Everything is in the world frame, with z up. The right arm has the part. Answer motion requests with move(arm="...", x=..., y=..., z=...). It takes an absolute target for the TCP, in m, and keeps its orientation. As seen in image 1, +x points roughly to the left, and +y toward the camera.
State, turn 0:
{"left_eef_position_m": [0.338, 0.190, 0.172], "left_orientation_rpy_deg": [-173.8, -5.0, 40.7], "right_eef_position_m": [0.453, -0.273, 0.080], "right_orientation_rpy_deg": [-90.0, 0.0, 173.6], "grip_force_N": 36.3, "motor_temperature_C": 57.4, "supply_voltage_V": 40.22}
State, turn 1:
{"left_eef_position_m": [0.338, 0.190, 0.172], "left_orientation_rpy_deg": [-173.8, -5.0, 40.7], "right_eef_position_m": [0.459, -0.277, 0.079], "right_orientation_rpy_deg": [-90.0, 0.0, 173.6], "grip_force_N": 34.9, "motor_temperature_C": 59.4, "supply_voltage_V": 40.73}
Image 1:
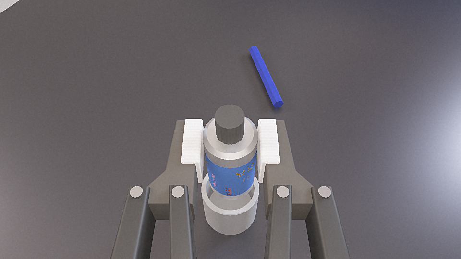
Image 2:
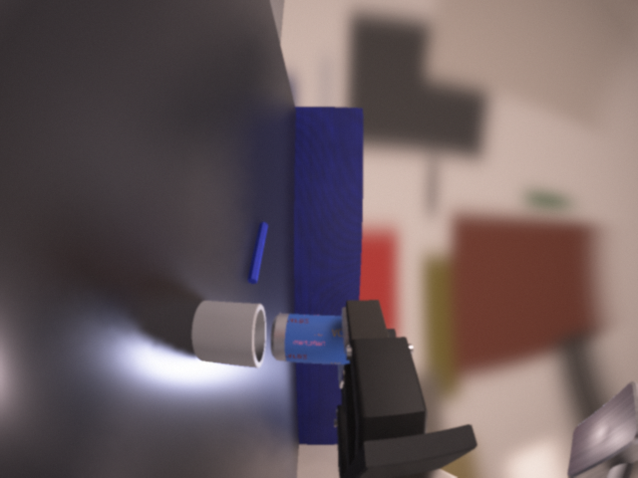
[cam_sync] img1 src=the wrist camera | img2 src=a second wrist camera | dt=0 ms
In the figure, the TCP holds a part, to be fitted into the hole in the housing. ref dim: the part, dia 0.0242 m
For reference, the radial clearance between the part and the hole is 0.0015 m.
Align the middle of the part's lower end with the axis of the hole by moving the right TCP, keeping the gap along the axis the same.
move(arm="right", x=0.460, y=-0.276, z=0.079)
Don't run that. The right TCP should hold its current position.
move(arm="right", x=0.459, y=-0.277, z=0.079)
